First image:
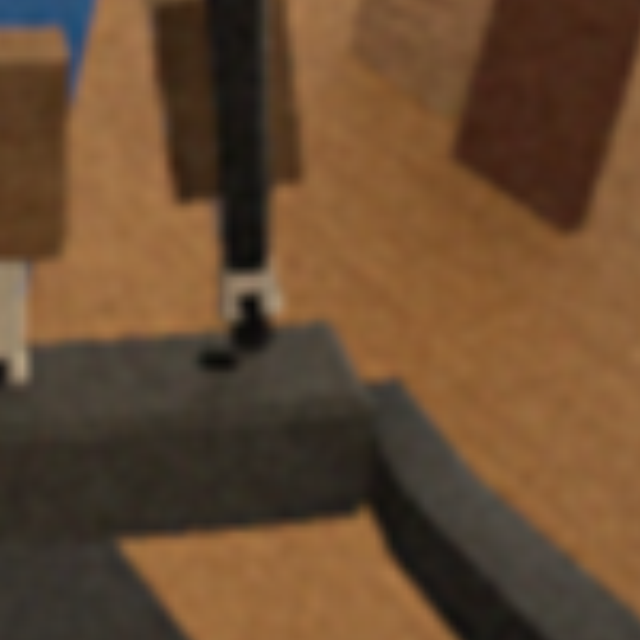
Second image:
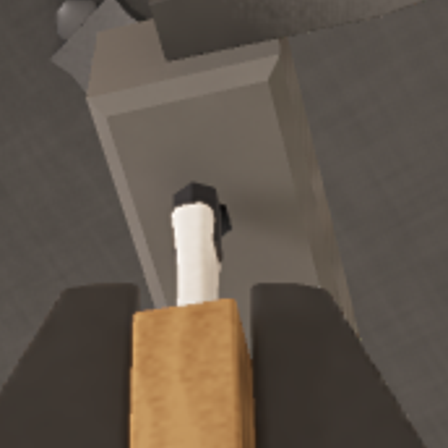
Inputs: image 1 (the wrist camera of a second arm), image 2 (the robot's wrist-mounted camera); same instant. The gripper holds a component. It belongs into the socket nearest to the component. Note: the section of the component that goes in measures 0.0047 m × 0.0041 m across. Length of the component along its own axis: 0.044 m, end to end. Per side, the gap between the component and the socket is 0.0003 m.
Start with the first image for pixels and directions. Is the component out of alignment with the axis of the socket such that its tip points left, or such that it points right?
Right
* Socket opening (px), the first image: (218, 360)
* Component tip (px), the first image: (252, 344)
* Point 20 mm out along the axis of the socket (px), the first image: (230, 200)
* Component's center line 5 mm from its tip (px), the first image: (249, 306)
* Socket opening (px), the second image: (205, 221)
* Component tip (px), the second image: (196, 200)
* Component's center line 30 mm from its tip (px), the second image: (200, 439)
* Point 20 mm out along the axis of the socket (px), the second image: (202, 344)
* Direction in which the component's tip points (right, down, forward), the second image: [-0.01, -0.69, 0.73]
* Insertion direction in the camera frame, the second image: [0.02, -0.57, 0.82]
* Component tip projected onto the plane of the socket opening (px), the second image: (197, 190)
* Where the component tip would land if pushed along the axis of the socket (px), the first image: (251, 357)
